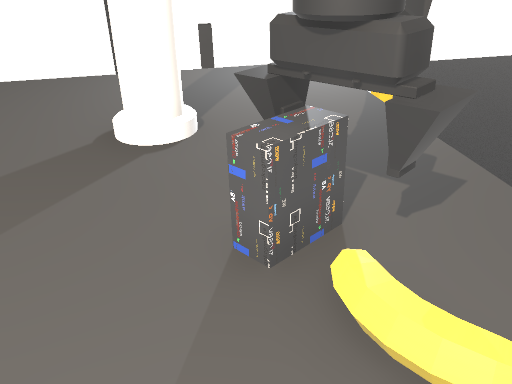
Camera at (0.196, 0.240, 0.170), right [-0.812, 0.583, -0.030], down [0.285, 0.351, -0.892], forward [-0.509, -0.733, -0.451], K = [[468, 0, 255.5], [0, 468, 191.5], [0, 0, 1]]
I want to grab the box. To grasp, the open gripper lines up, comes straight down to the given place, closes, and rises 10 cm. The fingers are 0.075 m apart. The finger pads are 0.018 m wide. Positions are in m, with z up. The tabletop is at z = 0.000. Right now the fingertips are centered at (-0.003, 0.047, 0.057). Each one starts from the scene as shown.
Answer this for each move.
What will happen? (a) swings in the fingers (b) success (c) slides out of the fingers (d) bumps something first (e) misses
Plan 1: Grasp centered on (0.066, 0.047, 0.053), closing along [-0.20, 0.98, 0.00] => b
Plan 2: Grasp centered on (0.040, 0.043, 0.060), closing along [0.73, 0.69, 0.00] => d
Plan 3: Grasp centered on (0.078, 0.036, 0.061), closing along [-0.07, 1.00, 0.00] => e
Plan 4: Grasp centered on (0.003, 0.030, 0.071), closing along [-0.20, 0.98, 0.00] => b
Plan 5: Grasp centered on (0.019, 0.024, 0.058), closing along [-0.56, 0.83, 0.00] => b
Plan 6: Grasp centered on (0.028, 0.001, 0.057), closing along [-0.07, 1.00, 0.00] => d
